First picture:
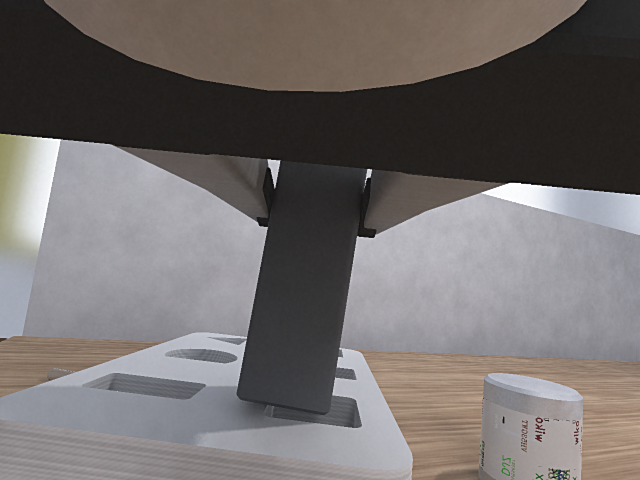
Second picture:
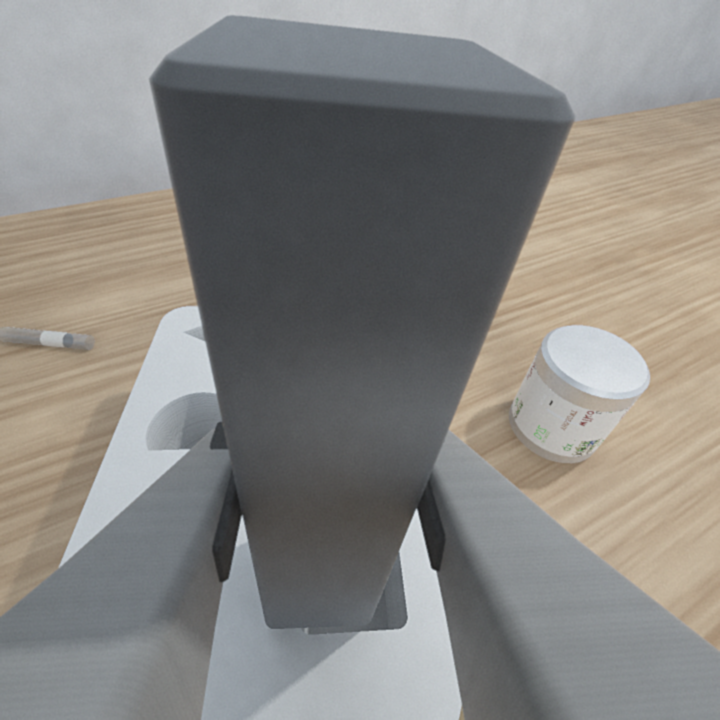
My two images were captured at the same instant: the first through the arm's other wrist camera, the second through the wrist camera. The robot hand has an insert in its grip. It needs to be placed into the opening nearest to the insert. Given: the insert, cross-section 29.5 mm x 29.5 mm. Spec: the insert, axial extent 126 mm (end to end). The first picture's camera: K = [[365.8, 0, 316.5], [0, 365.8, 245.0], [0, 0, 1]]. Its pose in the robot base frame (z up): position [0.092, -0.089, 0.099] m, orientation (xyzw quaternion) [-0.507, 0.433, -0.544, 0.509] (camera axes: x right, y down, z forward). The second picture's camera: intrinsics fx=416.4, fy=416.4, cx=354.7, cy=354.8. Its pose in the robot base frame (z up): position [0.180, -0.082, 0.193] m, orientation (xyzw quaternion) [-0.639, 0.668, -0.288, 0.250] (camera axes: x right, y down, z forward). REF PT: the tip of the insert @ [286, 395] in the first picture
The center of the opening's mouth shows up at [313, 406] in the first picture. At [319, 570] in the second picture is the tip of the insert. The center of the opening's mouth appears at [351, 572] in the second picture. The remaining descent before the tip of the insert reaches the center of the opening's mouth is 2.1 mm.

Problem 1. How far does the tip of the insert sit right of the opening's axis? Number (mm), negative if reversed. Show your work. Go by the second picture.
Bottom at [319, 570], opening at [351, 572]
Gap along the axis ≈ 2.1 mm
Pushed straight in, it lands at [319, 572]
Its miss has a component of 32.3 px left
Scale that way ≈ 3.34 px/mm
Offset = 32.3 / 3.34 = 9.7 mm
Answer: -9.7
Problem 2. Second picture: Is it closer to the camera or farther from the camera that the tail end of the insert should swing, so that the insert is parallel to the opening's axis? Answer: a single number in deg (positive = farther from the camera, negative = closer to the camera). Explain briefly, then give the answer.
If it were straight, the insert would be seen about 18° from end-on
It's seen about 19° from end-on
Its tail end leans 19 - 18 = 1° farther from the camera, so its bottom points closer to the camera
Answer: -1
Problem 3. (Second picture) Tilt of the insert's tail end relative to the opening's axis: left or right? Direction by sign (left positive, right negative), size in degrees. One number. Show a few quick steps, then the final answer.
Bottom at [319, 570]
50 mm back along its center line: [326, 484]
If it were straight, that would be at [313, 490]
The difference has a component of 12.9 px right
At about 4.72 px/mm, that's 12.9 / 4.72 = 2.7 mm
Its tail end leans asin(2.7 / 50) = 3° that way, so its bottom points left
Answer: -3
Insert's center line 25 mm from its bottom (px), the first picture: [299, 322]
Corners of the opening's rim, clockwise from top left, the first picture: [276, 388], [355, 398], [362, 429], [261, 416]
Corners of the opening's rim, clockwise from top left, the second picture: [302, 524], [395, 520], [409, 628], [299, 635]
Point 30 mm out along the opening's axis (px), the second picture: [355, 532]
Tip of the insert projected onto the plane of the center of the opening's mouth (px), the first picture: [285, 402]
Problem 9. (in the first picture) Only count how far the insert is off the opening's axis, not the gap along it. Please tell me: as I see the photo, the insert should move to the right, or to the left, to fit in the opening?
To the right
